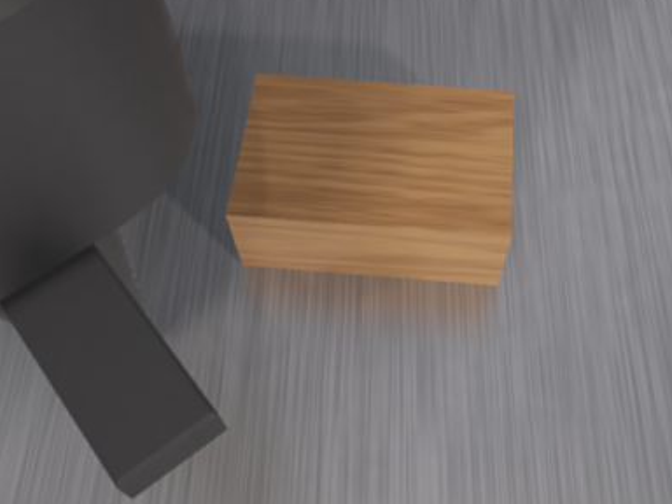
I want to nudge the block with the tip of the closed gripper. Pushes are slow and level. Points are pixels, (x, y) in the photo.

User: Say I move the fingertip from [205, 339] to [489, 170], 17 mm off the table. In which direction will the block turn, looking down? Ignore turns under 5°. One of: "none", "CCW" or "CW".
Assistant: CCW
